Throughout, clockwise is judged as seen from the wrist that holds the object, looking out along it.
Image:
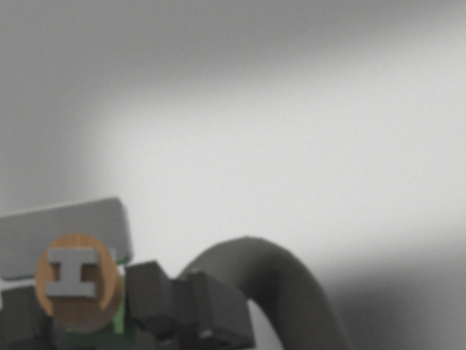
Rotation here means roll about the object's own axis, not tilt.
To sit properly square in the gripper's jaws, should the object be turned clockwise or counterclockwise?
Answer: Clockwise
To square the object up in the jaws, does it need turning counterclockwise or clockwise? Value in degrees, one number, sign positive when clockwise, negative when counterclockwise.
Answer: 12
